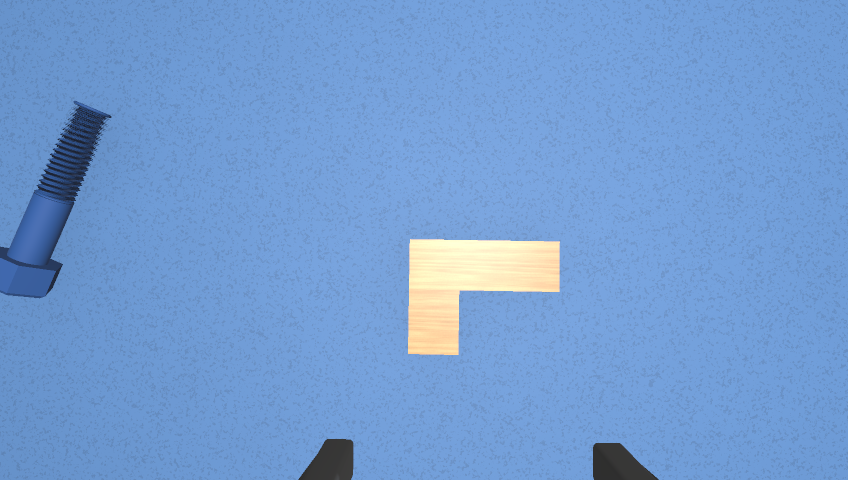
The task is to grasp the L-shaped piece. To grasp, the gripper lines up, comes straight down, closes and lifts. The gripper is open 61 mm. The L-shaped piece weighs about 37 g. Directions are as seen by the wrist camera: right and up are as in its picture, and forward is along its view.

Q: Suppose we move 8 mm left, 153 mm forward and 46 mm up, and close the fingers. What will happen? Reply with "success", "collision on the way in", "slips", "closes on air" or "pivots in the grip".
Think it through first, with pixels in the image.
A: Open fingertips: (379, 257) and (485, 257)
Their height above the table: 11 mm
Way in: a finger hits the L-shaped piece at (487, 264).
Answer: collision on the way in

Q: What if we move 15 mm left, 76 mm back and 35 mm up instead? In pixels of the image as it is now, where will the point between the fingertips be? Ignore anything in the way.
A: (396, 454)

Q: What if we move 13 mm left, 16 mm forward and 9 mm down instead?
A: (420, 465)
